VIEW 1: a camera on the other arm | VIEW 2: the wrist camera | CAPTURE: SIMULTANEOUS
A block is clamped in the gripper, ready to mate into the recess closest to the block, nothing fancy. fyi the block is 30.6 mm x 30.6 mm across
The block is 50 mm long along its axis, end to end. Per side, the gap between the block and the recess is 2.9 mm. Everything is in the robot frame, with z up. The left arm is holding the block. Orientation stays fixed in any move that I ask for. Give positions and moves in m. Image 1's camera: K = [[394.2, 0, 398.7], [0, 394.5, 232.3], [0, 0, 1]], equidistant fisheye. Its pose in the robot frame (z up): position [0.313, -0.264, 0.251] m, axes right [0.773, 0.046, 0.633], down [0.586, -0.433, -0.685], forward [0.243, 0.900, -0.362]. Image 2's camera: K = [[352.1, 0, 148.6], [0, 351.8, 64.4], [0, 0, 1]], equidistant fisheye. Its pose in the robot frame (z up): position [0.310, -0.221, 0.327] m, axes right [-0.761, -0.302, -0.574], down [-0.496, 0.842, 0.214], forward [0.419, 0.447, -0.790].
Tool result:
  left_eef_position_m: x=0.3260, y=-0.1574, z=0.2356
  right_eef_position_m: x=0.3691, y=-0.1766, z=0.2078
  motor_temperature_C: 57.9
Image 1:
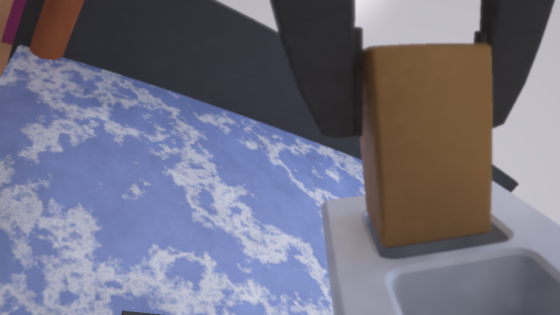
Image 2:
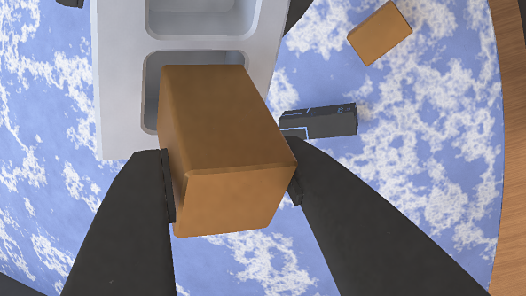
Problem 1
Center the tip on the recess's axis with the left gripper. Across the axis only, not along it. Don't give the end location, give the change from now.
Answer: x=0.0016, y=-0.0006, z=0.0015

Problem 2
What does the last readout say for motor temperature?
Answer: 57.9 C
